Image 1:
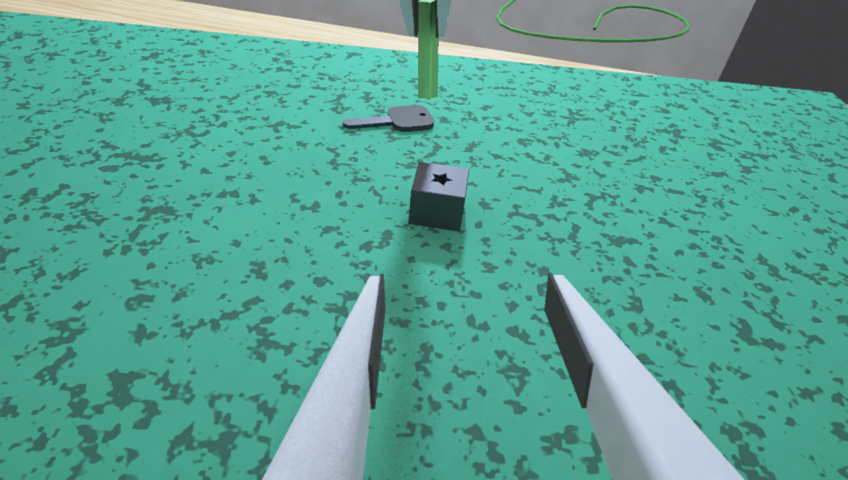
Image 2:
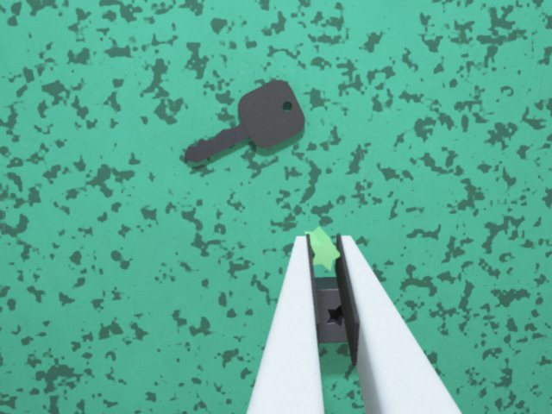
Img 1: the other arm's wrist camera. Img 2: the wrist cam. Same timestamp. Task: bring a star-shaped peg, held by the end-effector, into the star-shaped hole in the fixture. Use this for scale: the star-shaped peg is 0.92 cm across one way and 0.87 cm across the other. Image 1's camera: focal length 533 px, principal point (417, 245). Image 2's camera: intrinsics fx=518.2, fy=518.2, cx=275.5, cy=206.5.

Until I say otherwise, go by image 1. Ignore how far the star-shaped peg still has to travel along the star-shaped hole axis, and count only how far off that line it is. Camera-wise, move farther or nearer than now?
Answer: Nearer
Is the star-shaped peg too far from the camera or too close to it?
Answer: Too far from the camera, by 36.8 mm.
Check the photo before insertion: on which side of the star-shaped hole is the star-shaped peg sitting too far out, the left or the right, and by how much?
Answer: The left, 10.2 mm
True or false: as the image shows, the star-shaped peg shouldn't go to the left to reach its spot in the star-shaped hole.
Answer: True
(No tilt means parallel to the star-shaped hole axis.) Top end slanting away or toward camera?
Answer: away
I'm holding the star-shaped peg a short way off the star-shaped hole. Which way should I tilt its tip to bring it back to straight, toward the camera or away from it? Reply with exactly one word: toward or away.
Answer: away
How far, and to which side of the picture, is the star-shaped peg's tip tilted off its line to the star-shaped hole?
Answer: 5° to the right
